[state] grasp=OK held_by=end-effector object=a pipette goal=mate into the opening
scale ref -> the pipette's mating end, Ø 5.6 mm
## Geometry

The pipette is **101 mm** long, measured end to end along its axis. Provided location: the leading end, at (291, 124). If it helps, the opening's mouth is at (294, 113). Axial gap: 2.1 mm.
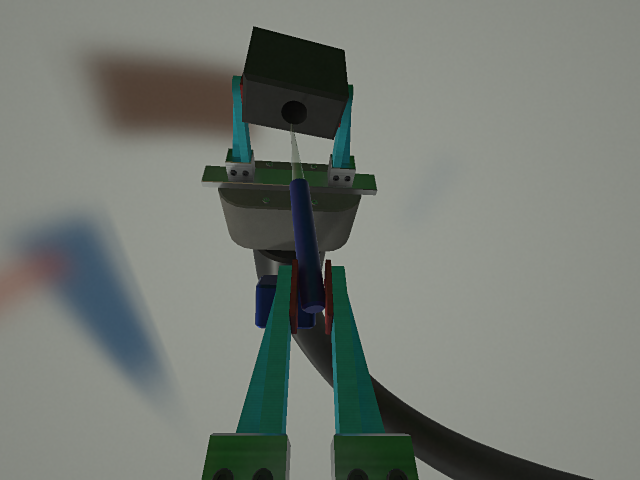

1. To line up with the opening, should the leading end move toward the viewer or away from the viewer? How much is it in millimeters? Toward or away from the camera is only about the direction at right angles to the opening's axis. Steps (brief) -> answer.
Leading end at (291, 124), opening at (294, 113)
Gap along the axis ≈ 2.1 mm
Pushed straight in, it lands at (291, 121)
Its miss has a component of 9.1 px away from the viewer
Scale that way ≈ 1.74 px/mm
Offset = 9.1 / 1.74 = 5.2 mm
Answer: toward, 5.2 mm
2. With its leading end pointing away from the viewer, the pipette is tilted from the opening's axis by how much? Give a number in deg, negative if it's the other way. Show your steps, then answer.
If it were straight, the pipette would be seen about 37° from end-on
It's seen about 33° from end-on
Its back end leans 37 - 33 = 4° toward the viewer, so its leading end points away from the viewer
Answer: 4
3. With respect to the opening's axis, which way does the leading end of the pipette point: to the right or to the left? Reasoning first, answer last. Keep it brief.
Leading end at (291, 124)
50 mm back along its center line: (300, 195)
If it were straight, that would be at (286, 200)
The difference has a component of 13.1 px to the right
At about 2.37 px/mm, that's 13.1 / 2.37 = 5.5 mm
Its back end leans asin(5.5 / 50) = 6° that way, so its leading end points to the left
Answer: left
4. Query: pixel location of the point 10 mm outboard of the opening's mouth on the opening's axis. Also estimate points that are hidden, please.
(293, 126)
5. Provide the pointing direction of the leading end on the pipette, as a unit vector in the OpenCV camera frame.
[-0.11, -0.83, 0.55]
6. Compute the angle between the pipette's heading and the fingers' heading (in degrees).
10°
